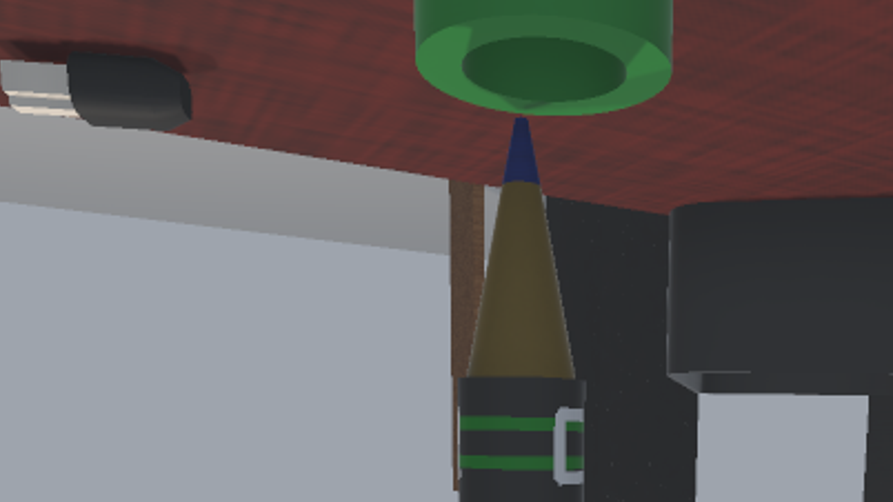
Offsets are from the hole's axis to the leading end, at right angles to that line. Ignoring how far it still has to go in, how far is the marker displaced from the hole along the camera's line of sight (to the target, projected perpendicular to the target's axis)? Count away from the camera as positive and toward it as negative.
+12.2 mm

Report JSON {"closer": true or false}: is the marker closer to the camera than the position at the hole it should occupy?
{"closer": false}

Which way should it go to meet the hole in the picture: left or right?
Right

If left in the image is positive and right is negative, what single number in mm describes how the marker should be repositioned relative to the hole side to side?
-2.8 mm

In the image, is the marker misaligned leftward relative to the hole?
Yes
